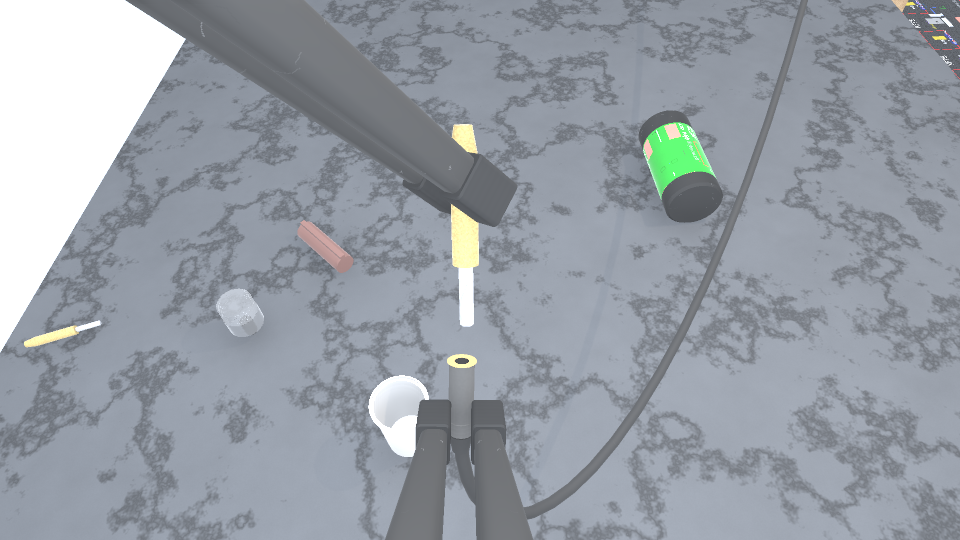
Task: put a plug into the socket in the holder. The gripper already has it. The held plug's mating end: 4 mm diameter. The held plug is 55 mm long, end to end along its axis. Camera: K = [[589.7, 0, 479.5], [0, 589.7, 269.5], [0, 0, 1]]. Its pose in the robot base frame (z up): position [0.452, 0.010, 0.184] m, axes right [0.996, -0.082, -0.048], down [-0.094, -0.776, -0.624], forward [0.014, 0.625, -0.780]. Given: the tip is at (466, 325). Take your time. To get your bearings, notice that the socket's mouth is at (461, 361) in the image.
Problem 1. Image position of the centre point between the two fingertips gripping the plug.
(476, 198)

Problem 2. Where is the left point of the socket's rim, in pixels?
(454, 360)

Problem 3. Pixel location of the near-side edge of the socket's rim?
(461, 364)

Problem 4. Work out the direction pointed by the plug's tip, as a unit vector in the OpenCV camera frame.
[0.01, 0.95, 0.30]

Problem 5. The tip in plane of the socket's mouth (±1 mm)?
no

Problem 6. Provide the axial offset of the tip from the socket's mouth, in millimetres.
12 mm

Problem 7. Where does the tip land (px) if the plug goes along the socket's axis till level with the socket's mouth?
(466, 363)

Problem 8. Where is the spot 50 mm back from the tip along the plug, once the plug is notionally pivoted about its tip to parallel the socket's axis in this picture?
(470, 144)

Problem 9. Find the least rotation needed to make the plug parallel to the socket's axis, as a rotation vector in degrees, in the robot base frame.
[1, 2, -1]

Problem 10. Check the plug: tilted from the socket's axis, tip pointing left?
no

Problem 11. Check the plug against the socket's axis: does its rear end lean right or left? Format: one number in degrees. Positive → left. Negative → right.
2

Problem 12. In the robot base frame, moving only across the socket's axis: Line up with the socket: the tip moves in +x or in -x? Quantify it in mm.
-x, 1 mm

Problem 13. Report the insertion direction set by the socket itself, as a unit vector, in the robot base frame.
[-0.11, -0.54, -0.83]

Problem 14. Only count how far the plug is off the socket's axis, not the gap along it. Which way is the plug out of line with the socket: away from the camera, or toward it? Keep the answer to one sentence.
It is out of line toward the camera.

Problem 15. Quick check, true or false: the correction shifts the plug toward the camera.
False

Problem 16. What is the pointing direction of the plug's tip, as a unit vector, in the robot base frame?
[-0.07, -0.55, -0.83]
